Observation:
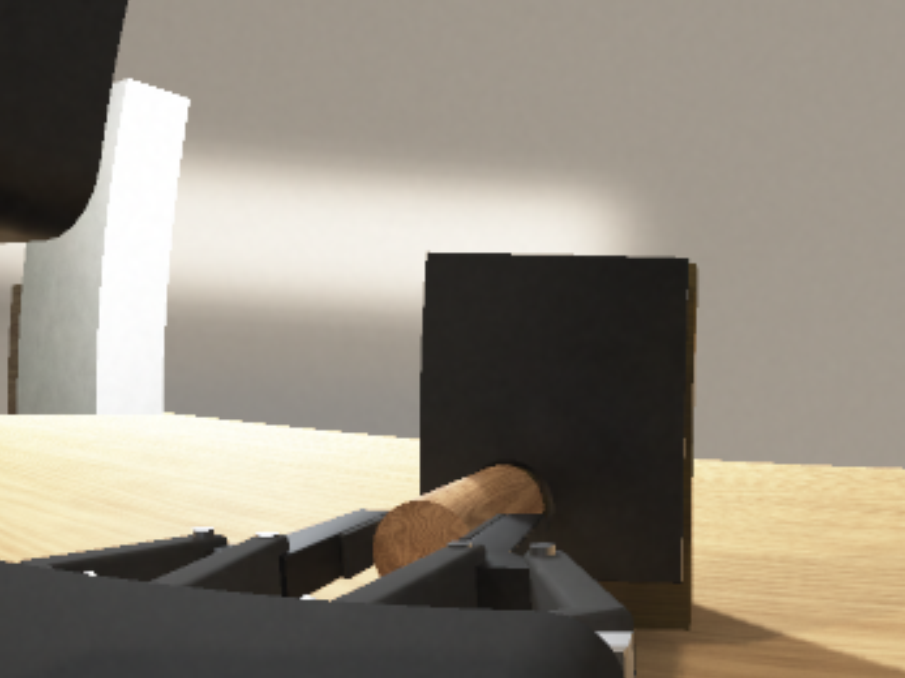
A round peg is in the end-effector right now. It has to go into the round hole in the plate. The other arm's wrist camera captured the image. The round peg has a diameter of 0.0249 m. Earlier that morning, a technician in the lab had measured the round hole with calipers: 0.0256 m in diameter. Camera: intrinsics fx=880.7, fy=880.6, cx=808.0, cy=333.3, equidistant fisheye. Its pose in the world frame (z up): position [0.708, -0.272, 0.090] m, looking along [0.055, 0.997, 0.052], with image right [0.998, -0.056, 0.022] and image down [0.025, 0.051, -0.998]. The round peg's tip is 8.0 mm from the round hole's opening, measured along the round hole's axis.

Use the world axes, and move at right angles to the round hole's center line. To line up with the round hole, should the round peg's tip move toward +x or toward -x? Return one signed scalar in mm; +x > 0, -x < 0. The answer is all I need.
-0.5

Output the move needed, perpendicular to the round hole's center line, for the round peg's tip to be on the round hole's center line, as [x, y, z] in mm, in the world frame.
[-0.5, 0.0, -1.4]

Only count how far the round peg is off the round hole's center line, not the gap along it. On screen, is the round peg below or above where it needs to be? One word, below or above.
above

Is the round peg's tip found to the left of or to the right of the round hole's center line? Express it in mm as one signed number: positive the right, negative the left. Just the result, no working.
0.5

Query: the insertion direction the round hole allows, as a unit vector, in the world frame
[-0.06, 1.00, 0.00]

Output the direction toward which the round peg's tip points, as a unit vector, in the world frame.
[-0.06, 1.00, 0.00]

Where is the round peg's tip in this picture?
[504, 505]

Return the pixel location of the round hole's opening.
[508, 506]

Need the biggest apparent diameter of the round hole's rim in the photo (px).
81 px

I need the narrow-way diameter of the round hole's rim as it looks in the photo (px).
76 px

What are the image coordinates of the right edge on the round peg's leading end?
[543, 506]

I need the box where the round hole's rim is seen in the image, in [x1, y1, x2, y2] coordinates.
[470, 466, 547, 545]

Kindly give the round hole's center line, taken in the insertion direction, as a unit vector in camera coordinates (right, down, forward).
[-0.11, 0.05, 0.99]

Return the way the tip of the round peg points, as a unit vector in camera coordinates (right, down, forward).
[-0.11, 0.05, 0.99]

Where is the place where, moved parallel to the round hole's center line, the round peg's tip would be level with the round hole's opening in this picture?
[509, 501]

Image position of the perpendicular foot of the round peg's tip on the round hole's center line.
[502, 510]
